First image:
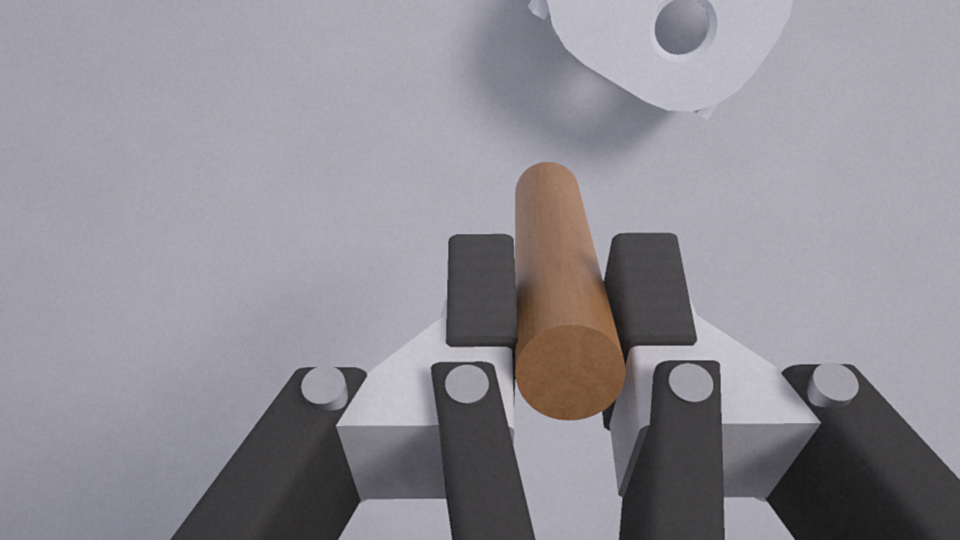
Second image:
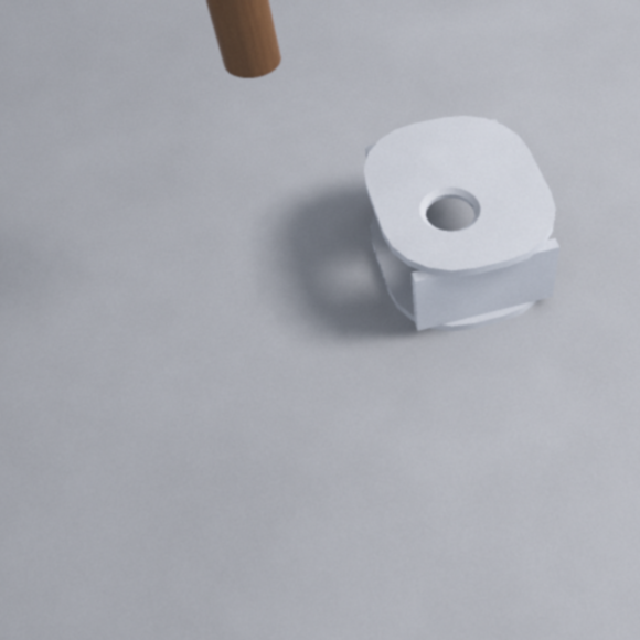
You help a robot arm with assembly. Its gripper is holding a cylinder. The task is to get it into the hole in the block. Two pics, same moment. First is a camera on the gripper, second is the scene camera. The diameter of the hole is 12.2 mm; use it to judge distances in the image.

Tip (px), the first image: (547, 193)
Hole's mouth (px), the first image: (683, 27)
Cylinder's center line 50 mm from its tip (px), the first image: (561, 306)
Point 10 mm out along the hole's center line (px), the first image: (694, 32)
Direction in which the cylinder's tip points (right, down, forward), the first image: [0.04, -0.39, 0.92]
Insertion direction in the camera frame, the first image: [0.00, -0.39, 0.92]
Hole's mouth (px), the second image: (450, 209)
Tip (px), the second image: (252, 60)
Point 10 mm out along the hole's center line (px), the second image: (449, 180)
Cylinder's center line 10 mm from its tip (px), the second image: (242, 18)
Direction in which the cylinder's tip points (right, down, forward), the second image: [-0.01, 0.61, 0.79]
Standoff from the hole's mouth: 41 mm
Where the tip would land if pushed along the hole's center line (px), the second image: (282, 198)
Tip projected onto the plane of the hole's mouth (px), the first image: (533, 141)

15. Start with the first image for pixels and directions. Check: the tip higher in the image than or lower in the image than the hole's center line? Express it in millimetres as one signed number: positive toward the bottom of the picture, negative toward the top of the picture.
25

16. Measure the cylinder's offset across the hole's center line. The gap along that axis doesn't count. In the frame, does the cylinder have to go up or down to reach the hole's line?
It has to go up in the frame.

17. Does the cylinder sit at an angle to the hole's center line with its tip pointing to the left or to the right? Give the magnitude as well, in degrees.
Right, 2 degrees

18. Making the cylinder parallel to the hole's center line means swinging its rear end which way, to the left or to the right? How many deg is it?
Right, 2 degrees

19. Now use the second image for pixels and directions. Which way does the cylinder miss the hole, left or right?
left

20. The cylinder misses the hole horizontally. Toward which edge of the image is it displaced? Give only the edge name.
left

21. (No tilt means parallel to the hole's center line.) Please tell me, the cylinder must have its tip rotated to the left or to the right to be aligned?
To the left.

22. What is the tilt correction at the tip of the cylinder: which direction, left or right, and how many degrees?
Left, 2°
